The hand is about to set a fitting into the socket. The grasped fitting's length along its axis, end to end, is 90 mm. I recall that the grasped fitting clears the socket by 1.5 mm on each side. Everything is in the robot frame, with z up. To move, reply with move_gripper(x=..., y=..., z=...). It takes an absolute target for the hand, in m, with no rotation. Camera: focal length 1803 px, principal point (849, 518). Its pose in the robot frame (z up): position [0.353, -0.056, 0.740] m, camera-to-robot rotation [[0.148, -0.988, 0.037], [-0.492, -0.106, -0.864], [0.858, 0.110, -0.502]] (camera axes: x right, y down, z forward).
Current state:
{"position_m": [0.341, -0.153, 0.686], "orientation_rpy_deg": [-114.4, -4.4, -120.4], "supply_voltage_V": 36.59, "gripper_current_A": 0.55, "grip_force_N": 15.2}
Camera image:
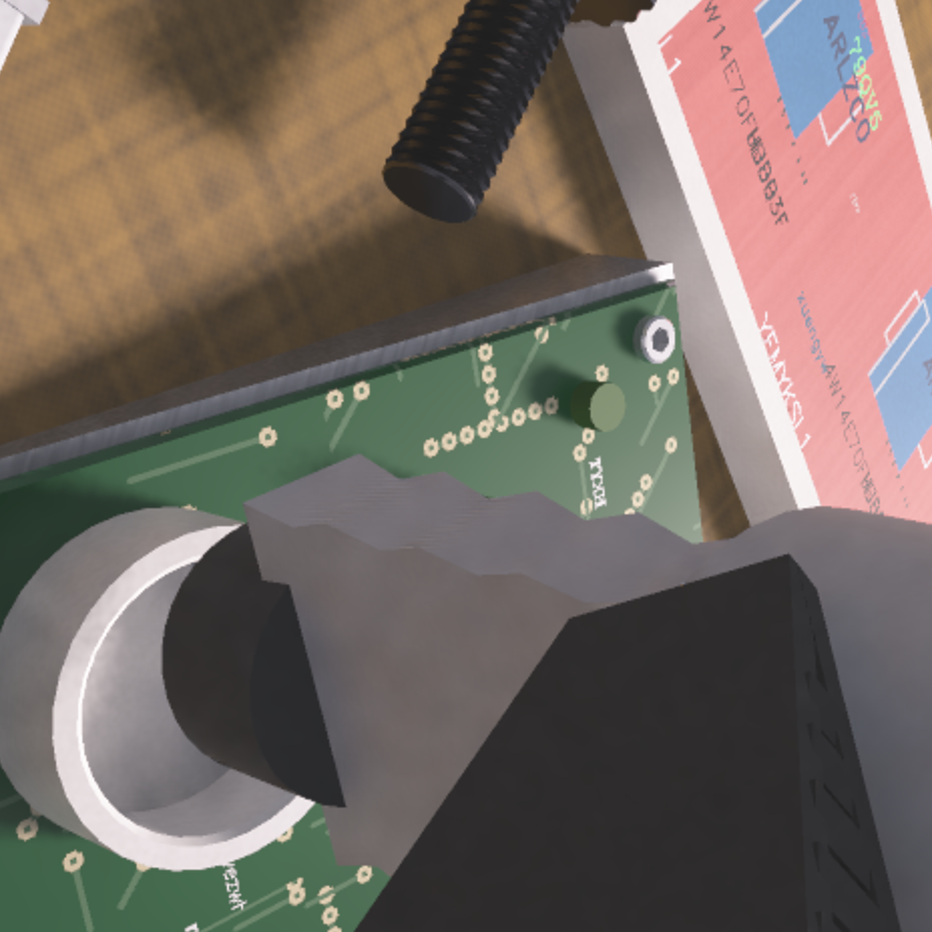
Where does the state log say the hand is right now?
[0.341, -0.153, 0.686]
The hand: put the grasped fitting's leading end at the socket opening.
move_gripper(x=0.335, y=-0.157, z=0.677)
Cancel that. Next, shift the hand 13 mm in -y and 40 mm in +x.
move_gripper(x=0.381, y=-0.166, z=0.686)
